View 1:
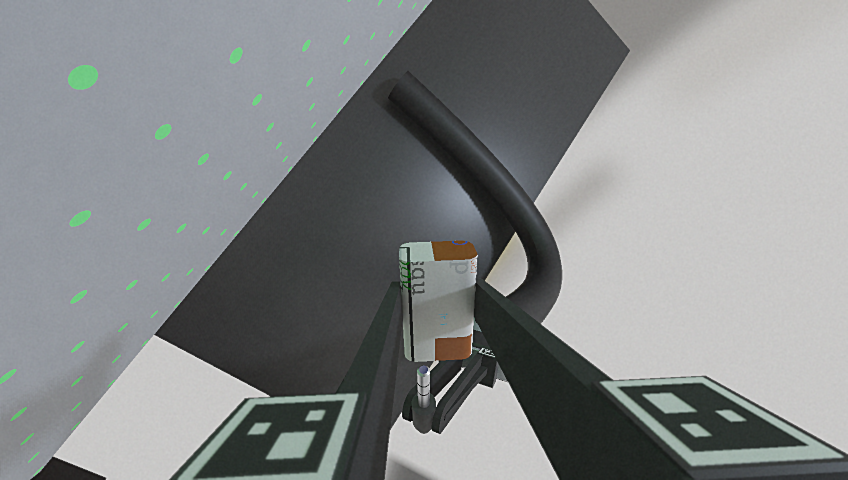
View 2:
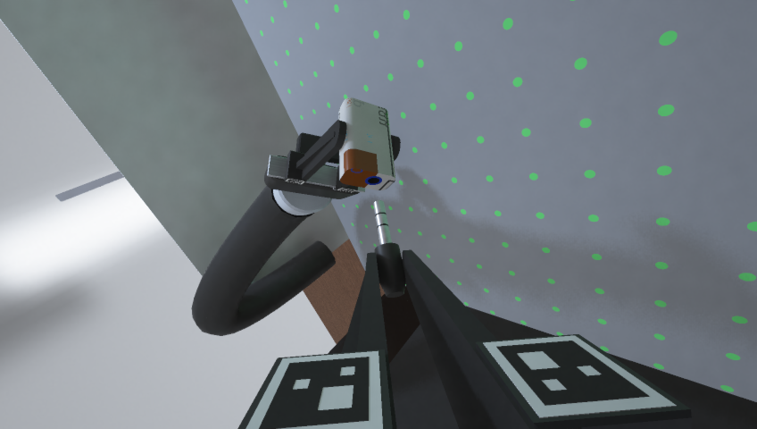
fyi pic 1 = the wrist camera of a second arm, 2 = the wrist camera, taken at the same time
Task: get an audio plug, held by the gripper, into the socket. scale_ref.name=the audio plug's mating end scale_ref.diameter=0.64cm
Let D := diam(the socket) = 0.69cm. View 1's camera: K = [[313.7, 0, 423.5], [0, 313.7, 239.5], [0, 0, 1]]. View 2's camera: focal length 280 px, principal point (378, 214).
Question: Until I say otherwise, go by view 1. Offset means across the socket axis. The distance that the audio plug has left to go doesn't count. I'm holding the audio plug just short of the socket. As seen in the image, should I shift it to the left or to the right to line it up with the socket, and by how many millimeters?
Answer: To the right, 4 mm
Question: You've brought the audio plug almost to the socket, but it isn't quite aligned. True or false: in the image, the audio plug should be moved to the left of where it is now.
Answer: False
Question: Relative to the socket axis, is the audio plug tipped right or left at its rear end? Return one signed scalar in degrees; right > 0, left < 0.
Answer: -1
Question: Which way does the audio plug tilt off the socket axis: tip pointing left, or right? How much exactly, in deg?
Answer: 1 deg right
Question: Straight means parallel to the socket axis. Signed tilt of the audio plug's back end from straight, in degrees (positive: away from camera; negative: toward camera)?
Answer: +9°
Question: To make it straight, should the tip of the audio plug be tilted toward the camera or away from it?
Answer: The tip should be tilted 9° away from the camera.
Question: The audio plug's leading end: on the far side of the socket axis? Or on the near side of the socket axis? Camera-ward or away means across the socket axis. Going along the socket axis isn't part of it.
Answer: Near side
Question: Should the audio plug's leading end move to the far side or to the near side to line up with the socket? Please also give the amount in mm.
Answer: 3 mm to the far side
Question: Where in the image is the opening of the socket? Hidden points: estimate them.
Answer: (430, 345)
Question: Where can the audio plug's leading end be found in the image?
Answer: (423, 369)
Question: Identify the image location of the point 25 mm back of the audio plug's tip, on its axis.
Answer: (423, 398)
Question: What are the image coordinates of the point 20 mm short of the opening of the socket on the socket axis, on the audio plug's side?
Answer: (430, 376)
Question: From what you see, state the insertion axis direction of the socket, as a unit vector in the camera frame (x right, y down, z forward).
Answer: [-0.02, -0.91, -0.41]
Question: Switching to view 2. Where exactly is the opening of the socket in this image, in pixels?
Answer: (373, 180)
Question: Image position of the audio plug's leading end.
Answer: (378, 202)
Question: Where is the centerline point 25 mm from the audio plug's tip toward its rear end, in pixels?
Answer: (385, 240)
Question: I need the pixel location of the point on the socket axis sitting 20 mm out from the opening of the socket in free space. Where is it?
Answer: (375, 211)
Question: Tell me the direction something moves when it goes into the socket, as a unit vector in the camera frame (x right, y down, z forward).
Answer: [-0.07, -0.91, 0.40]
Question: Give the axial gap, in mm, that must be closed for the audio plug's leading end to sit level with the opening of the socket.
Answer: 12 mm
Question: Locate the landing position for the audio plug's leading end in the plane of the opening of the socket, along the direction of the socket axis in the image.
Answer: (376, 184)
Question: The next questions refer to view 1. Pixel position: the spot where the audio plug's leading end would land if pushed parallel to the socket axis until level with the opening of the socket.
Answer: (423, 350)
